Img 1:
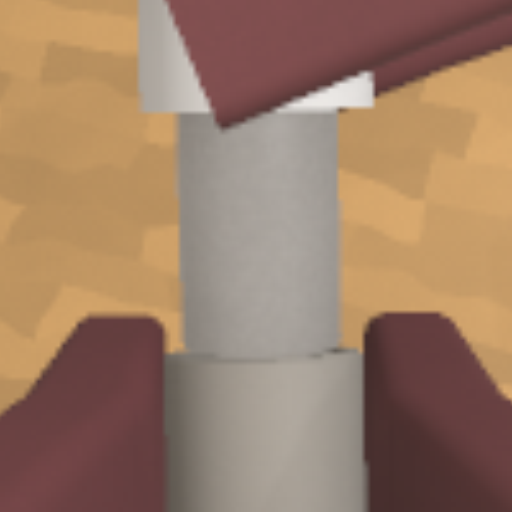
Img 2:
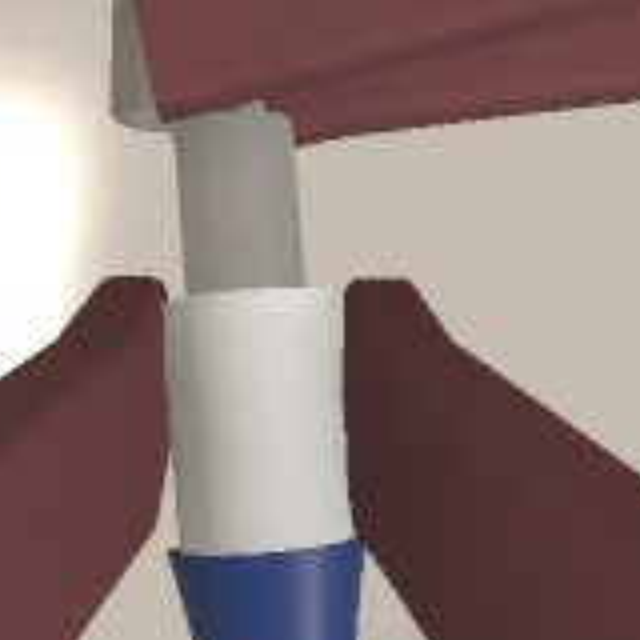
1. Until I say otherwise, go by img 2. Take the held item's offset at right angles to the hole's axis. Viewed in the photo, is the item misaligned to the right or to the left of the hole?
Right
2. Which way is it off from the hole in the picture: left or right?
Right
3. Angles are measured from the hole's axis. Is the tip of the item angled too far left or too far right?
Too far left
